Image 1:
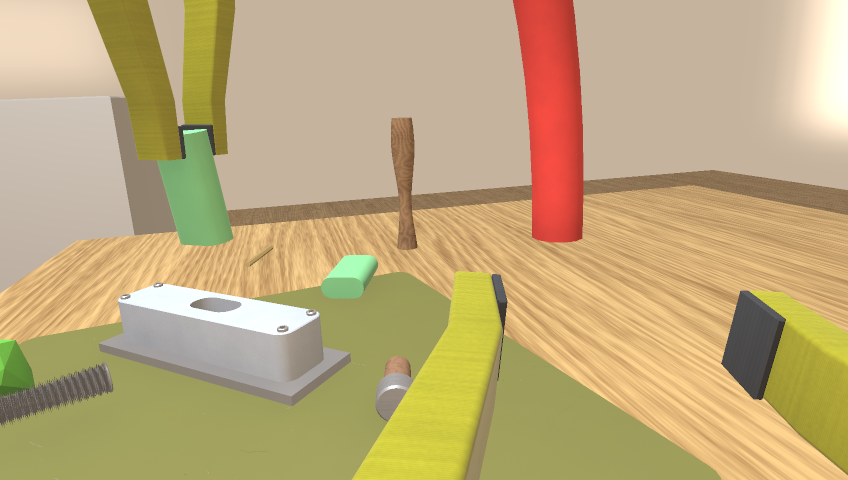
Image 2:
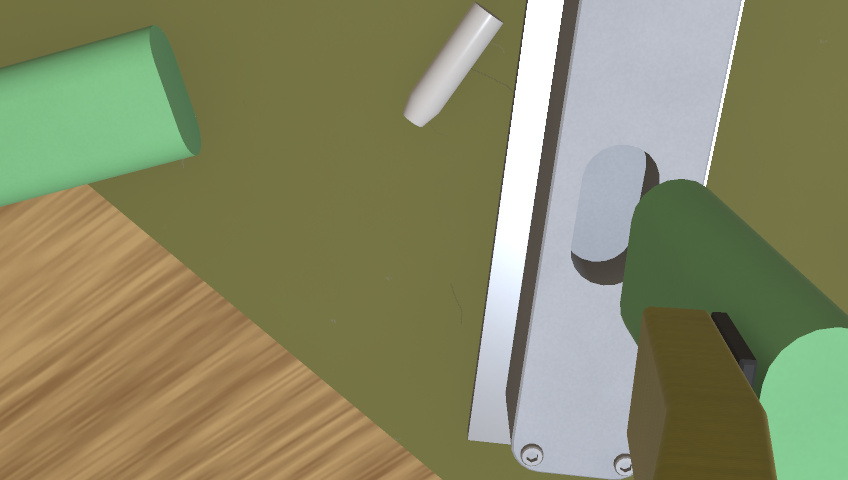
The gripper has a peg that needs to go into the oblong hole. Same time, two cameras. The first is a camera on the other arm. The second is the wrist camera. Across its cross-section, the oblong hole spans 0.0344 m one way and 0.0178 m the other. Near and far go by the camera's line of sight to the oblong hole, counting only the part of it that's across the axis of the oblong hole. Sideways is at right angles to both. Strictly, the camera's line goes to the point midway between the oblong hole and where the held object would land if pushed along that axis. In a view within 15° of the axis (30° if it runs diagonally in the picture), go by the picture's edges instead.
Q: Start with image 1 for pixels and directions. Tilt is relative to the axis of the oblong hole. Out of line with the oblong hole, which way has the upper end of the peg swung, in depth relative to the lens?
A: Toward the lens
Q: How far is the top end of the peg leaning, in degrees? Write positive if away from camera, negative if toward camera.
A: -3°
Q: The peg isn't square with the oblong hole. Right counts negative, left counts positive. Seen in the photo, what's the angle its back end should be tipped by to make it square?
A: -6°
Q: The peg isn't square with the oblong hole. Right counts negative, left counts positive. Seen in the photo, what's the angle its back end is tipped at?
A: 6°
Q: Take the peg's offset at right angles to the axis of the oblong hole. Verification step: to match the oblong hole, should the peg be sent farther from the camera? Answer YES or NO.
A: YES
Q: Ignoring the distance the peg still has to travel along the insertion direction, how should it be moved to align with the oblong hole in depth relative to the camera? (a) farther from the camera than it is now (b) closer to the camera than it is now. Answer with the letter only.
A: a
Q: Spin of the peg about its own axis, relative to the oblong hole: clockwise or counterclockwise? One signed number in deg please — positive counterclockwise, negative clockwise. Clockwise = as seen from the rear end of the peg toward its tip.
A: 3
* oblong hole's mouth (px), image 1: [215, 304]
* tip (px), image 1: [207, 240]
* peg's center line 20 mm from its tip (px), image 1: [198, 206]
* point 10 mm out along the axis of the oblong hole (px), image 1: [213, 288]
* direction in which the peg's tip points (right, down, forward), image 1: [0.12, 0.94, 0.33]
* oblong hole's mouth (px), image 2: [614, 216]
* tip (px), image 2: [669, 262]
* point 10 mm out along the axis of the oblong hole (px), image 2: [621, 230]
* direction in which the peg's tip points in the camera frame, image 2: [-0.08, -0.37, 0.93]
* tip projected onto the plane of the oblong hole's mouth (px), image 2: [631, 201]
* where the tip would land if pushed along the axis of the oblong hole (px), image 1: [216, 307]
